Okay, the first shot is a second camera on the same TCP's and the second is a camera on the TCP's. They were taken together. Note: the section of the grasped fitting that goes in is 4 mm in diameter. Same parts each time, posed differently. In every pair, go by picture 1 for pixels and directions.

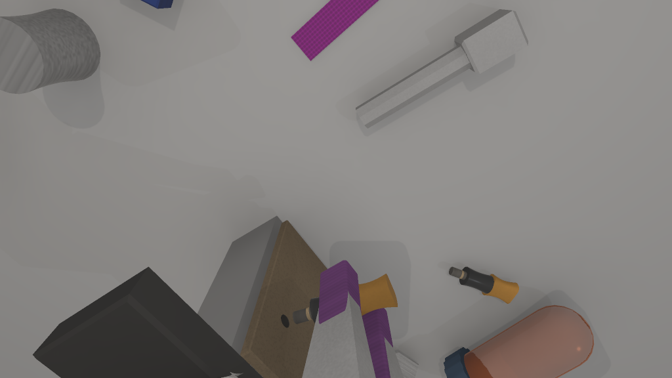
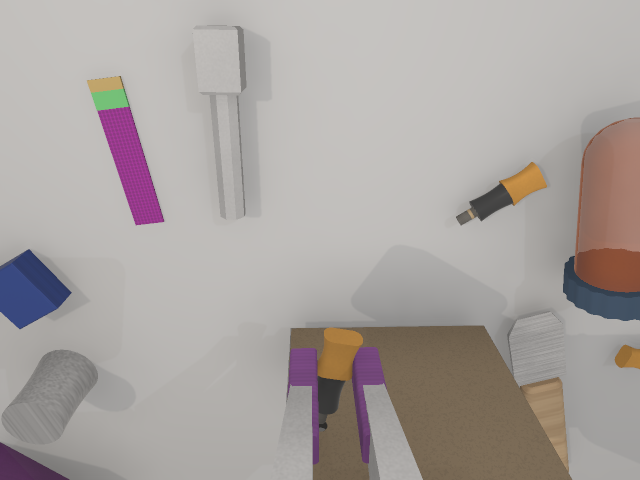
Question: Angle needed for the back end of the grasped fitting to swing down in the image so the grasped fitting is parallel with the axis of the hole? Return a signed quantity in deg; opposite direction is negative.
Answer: -10
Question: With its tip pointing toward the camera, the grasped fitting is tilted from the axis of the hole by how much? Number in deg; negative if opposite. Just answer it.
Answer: 6
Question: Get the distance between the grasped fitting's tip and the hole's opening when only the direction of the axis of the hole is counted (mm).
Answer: 4.6 mm

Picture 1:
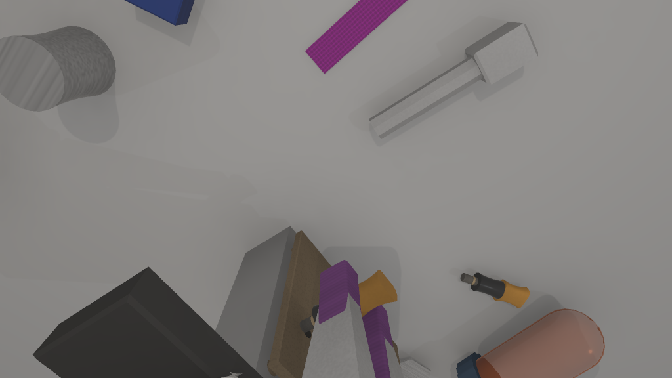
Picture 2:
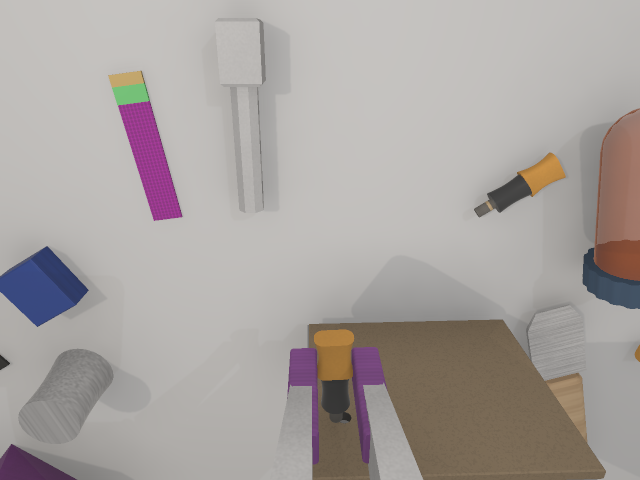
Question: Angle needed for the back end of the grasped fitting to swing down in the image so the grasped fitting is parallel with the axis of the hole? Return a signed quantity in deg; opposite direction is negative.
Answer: -2
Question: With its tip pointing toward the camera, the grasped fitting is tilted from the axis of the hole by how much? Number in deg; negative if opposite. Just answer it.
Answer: -4
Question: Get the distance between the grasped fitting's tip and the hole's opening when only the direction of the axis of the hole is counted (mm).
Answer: 0.3 mm

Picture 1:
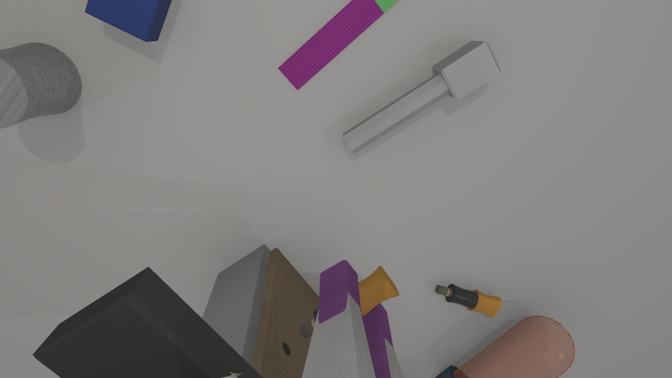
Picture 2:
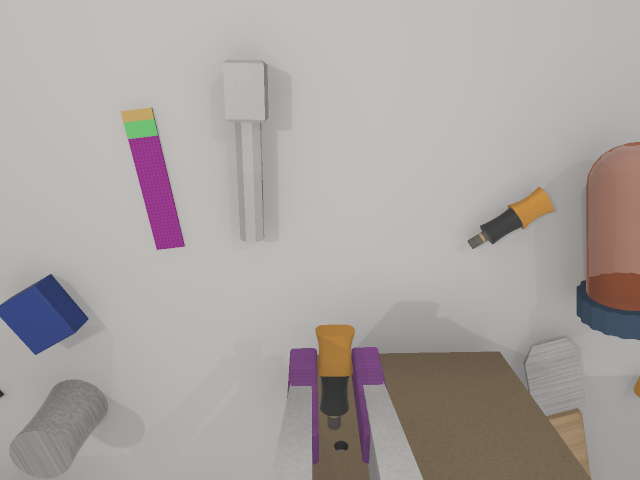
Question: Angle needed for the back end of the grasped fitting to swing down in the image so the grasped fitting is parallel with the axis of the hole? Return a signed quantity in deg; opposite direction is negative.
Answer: 0
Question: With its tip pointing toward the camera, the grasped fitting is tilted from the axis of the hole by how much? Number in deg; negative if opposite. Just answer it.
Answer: 0
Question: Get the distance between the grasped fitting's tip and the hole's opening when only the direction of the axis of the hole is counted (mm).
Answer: 8.2 mm

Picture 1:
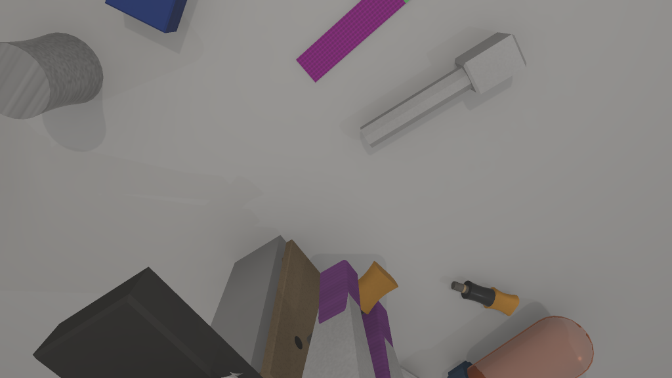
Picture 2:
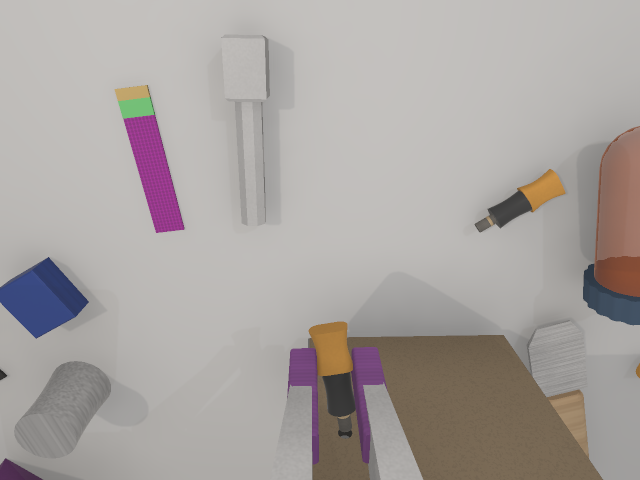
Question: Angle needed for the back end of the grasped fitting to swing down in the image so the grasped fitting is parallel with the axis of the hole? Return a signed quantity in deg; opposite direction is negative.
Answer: 13
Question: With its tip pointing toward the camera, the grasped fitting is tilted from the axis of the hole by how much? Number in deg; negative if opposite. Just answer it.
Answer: 2
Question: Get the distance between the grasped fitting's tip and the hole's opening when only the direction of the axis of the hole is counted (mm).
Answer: 5.2 mm
